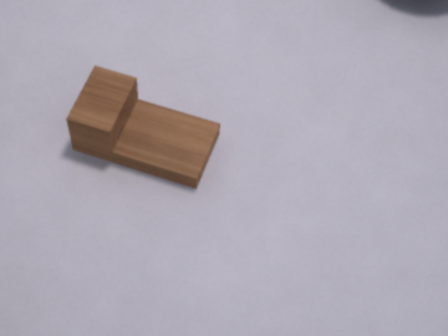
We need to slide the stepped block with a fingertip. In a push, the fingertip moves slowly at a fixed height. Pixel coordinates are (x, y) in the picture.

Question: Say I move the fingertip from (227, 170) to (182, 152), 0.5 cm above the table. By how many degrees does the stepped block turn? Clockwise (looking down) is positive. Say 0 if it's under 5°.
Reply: 0
